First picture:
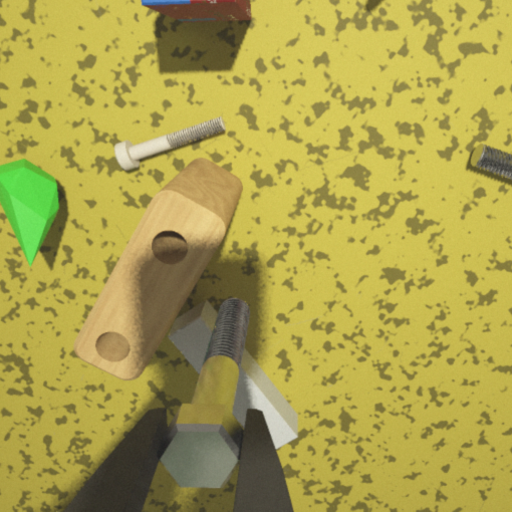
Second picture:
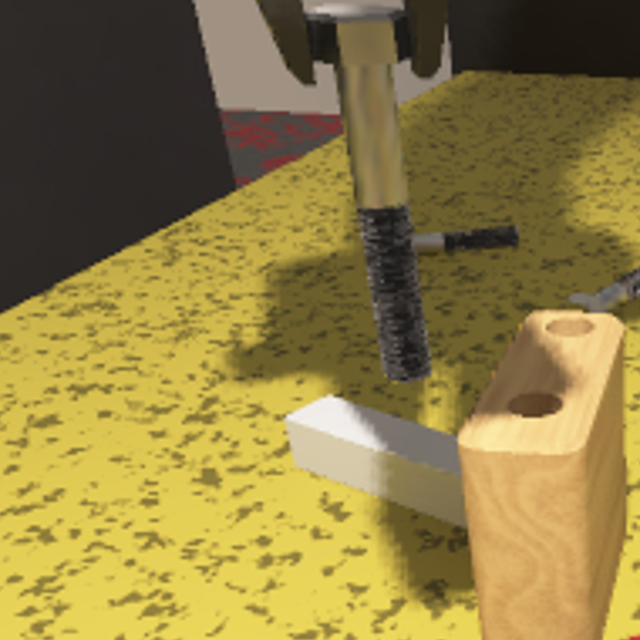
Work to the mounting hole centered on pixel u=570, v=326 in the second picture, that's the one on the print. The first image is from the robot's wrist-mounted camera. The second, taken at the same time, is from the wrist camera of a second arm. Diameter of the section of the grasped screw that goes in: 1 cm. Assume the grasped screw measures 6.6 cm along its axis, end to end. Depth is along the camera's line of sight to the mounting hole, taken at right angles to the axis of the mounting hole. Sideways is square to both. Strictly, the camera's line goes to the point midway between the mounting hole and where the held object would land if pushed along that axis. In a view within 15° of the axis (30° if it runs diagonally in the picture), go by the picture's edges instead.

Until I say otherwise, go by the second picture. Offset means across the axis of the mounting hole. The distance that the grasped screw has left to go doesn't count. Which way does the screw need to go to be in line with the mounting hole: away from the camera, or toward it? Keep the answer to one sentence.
It needs to go away from the camera.
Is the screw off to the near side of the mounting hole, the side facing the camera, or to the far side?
near
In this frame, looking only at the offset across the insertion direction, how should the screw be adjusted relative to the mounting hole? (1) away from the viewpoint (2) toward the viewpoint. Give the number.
1
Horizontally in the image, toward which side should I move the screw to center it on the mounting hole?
The right.
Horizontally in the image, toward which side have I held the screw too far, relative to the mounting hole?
The left.
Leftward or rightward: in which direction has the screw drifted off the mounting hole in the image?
Leftward
